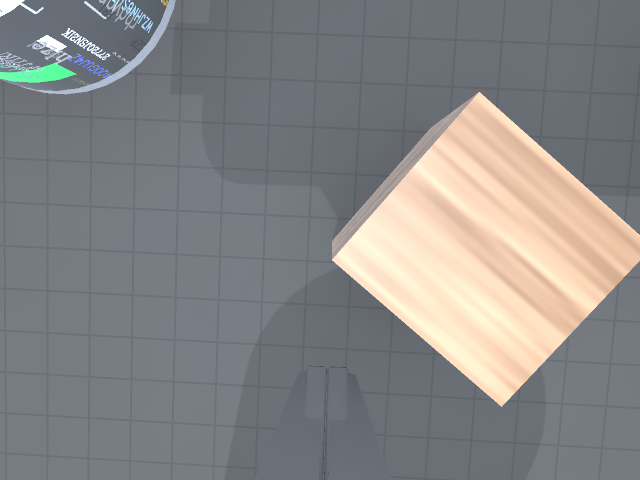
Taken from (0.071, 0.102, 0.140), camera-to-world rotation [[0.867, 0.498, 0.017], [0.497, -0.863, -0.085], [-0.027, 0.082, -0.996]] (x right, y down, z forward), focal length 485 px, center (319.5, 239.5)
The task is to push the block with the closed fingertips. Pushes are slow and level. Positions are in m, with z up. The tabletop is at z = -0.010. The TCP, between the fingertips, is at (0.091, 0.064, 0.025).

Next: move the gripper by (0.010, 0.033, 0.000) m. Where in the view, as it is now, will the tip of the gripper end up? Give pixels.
(431, 278)

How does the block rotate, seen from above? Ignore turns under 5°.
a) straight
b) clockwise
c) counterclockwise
a
